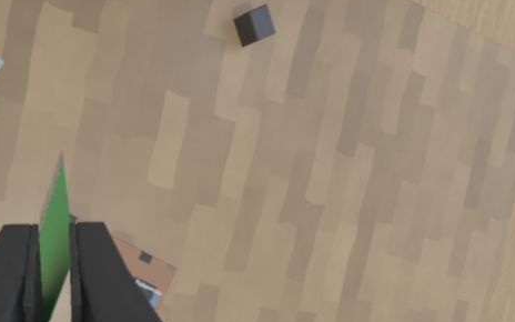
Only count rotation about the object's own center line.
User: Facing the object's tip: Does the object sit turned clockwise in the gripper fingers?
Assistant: no

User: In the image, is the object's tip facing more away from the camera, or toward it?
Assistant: away

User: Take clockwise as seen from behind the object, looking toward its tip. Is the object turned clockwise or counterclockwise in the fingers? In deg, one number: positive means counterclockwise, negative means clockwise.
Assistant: -20
